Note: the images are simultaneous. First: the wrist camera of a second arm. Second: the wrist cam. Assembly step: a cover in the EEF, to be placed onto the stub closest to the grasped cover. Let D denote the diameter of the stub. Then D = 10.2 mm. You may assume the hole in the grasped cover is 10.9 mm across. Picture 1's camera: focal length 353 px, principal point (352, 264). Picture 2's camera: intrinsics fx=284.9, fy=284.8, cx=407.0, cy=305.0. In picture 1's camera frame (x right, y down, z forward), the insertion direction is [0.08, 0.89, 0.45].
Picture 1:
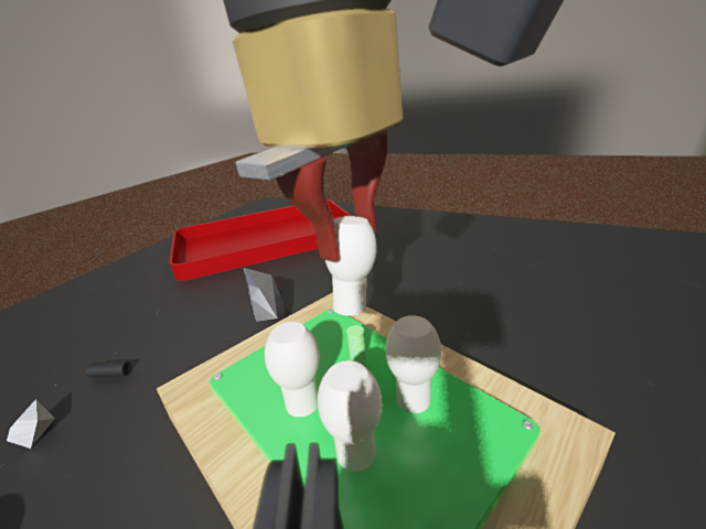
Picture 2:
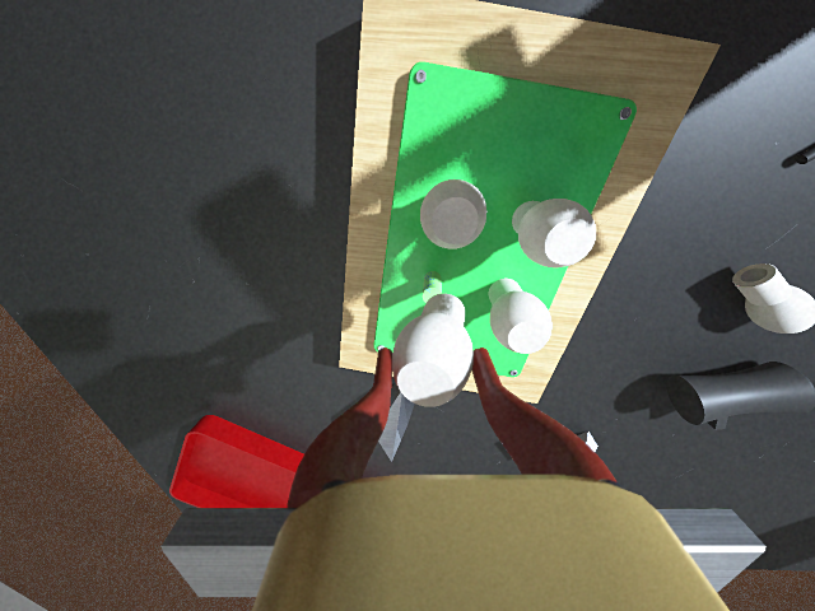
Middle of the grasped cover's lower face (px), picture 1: (349, 307)
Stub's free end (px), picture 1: (355, 330)
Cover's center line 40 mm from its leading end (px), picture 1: (350, 237)
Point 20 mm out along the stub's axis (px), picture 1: (352, 302)
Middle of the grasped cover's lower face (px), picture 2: (444, 311)
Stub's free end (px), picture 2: (432, 296)
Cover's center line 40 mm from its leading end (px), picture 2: (429, 366)
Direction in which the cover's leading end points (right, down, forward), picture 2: [0.23, -0.42, 0.88]
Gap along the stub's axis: 20.2 mm
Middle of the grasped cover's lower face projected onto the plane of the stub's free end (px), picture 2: (443, 293)
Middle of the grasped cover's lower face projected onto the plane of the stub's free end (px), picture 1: (352, 336)
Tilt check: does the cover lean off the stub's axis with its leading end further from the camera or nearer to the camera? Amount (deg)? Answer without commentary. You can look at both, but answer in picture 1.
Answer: Nearer, 6°
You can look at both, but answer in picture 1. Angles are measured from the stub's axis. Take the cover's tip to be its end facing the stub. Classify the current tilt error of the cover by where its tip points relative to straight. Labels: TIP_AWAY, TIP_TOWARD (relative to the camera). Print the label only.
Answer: TIP_TOWARD
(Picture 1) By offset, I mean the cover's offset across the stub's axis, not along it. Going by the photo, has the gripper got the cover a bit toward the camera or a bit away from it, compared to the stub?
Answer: A bit toward the camera, 5.5 mm.
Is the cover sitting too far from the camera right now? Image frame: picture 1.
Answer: No
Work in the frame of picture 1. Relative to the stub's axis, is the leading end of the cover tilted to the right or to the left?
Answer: Left
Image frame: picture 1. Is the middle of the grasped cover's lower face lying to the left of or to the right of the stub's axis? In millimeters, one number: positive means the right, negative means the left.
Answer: -1.9
